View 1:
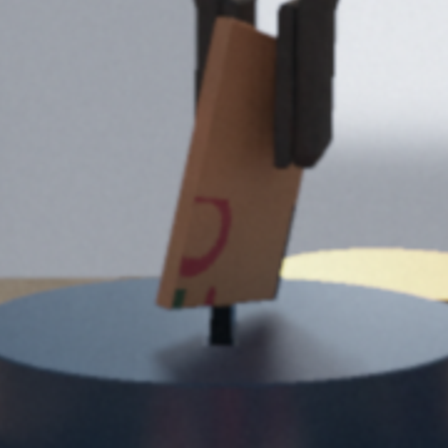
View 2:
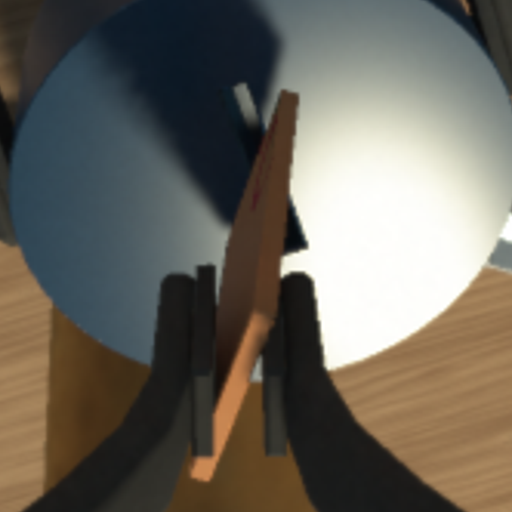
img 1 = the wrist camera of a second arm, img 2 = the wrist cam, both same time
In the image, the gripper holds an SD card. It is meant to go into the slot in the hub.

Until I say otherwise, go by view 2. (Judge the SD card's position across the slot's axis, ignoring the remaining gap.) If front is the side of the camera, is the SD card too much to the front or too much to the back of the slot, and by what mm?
Too much to the front, 2 mm.
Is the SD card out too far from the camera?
No
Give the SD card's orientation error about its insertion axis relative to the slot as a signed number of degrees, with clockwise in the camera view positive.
32°
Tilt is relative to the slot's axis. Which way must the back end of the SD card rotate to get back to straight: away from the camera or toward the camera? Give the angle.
Toward the camera, 2°
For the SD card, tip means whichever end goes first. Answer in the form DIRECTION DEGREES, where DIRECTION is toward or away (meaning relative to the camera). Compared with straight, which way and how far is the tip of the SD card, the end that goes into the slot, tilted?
toward 2
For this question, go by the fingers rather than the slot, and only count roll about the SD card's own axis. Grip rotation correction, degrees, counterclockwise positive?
+15°
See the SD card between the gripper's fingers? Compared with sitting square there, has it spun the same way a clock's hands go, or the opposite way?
It has spun the same way as a clock's hands, by 15°.
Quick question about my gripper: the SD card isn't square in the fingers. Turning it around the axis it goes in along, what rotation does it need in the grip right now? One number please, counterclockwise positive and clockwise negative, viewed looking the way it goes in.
15°
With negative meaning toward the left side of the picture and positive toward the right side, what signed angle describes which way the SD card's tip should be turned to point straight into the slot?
-12°
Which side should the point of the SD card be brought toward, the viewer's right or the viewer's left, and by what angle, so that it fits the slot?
The viewer's left, 12°
